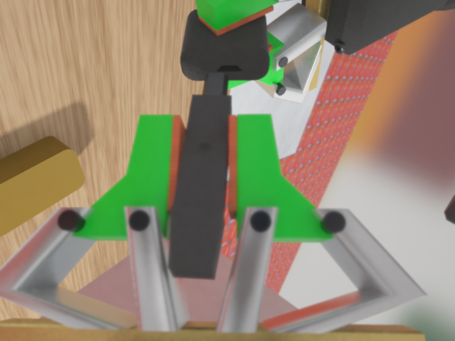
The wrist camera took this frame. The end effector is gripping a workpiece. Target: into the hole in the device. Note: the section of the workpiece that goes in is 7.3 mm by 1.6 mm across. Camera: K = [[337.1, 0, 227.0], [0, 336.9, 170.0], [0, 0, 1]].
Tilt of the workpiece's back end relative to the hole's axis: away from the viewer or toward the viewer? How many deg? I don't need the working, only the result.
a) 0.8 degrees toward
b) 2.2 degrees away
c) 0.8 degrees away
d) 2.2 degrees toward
b
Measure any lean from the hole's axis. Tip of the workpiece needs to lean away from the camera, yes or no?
Yes
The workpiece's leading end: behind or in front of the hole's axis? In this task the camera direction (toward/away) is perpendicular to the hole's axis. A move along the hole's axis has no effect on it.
In front
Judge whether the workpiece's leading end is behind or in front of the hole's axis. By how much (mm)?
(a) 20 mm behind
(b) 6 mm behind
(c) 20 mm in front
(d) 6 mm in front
d
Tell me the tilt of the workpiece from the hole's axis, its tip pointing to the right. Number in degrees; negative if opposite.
2.2
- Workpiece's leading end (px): (216, 74)
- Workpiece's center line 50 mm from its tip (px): (197, 229)
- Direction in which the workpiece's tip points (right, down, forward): [0.06, -0.82, 0.57]
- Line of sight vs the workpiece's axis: 39.8 degrees
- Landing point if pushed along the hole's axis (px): (218, 50)
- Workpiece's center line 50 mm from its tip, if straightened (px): (206, 226)
